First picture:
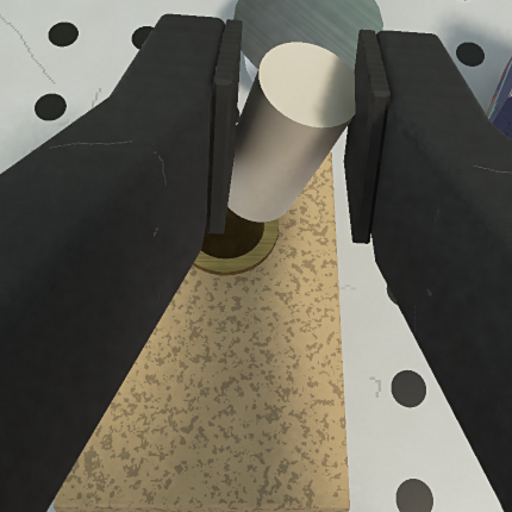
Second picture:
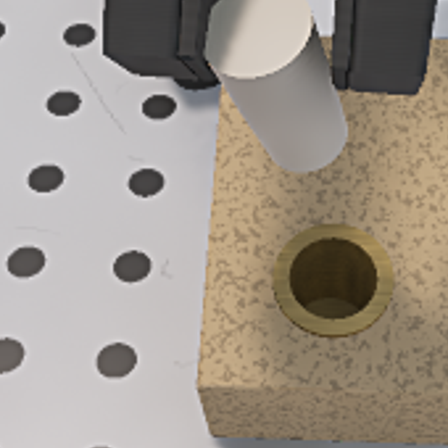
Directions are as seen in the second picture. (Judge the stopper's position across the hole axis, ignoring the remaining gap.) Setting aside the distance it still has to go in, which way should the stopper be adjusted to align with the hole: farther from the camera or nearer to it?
Nearer
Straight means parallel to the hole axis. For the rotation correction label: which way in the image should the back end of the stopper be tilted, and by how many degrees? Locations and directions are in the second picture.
Right, 14°
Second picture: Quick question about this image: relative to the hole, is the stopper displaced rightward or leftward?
It's displaced leftward.
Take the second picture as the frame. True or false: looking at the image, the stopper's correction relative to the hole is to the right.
True
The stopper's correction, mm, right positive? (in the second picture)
4.8 mm
